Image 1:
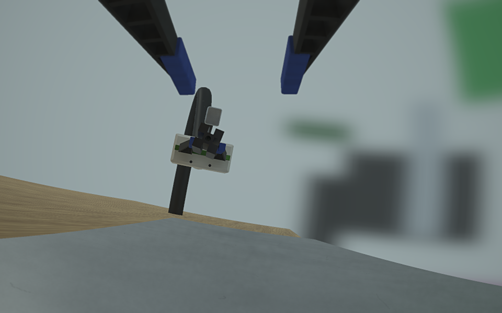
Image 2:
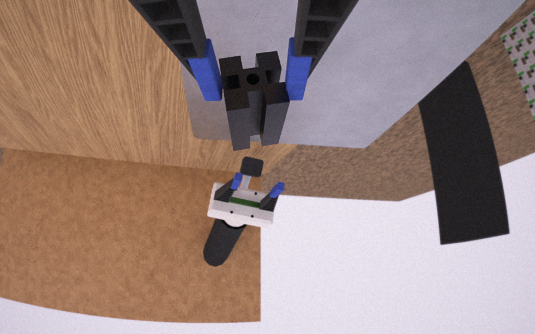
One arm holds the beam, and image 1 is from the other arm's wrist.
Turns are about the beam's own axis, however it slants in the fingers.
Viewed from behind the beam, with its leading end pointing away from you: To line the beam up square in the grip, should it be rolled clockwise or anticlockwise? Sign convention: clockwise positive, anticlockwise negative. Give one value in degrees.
11

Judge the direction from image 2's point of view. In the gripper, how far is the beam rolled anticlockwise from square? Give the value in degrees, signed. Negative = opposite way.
11
